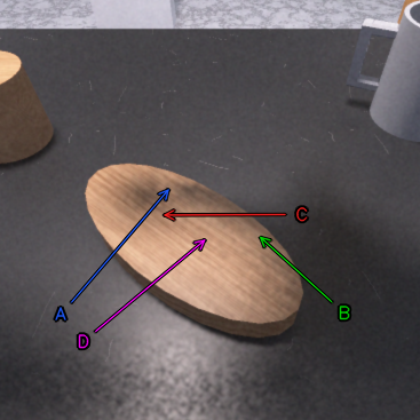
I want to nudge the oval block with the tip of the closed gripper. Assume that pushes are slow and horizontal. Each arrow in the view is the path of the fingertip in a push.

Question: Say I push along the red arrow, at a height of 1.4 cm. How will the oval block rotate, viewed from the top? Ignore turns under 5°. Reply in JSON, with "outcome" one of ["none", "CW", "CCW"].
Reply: {"outcome": "CCW"}
